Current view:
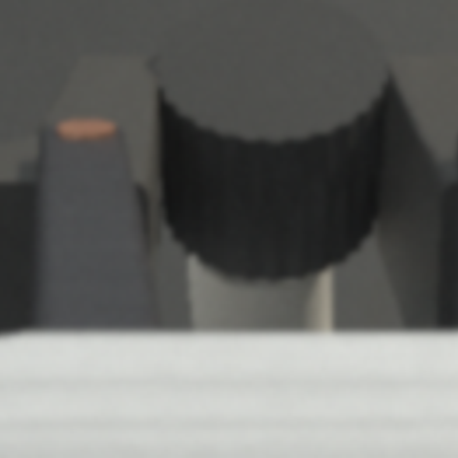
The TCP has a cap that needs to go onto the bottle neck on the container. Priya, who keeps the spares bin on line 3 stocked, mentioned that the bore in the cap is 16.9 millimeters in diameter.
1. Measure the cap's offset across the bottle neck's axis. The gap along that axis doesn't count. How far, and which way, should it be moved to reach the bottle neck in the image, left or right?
1.3 mm left
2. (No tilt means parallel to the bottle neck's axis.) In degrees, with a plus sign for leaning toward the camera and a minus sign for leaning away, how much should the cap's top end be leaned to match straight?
+6°
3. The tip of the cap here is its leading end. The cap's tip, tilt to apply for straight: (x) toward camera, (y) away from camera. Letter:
y
